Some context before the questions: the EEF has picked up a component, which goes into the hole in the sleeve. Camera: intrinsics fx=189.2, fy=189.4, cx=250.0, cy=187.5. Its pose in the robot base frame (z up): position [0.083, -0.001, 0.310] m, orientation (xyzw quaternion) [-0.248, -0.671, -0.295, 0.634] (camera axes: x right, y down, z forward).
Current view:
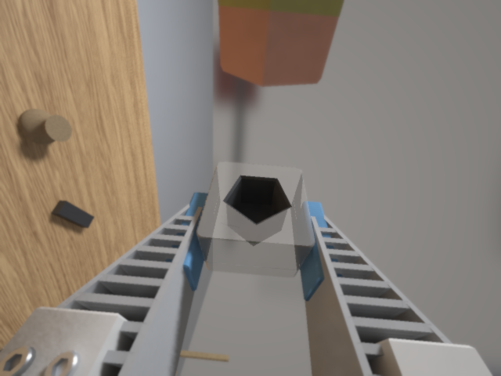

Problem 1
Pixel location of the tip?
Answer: (270, 73)
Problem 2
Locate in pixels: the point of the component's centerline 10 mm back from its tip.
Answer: (277, 19)
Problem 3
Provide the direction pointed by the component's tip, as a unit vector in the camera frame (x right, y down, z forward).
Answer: [-0.07, 0.72, 0.69]
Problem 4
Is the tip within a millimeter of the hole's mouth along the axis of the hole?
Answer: No
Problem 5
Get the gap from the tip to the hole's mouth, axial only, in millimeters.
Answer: 42
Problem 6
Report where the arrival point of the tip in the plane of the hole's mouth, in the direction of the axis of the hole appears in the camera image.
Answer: (257, 191)
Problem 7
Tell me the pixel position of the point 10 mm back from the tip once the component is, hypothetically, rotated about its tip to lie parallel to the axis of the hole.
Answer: (276, 19)
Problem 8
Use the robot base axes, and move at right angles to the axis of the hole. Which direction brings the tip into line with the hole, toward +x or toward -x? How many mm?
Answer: 2 mm +x
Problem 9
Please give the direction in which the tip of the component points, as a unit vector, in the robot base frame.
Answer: [0.03, 1.00, -0.02]
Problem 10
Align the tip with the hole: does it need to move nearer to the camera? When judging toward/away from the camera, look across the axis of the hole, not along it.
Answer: Yes
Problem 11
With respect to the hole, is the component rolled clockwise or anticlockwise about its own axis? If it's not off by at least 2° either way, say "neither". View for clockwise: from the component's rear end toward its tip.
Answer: Clockwise
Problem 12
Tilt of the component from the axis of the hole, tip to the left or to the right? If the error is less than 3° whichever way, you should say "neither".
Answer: neither
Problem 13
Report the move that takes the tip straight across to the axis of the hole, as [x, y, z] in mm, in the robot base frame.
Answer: [2.3, 0.0, 0.1]
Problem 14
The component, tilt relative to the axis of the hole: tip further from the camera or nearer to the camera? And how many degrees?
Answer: 1.8° nearer
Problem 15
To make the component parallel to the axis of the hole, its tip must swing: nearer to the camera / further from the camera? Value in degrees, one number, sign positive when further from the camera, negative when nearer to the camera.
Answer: 1.8
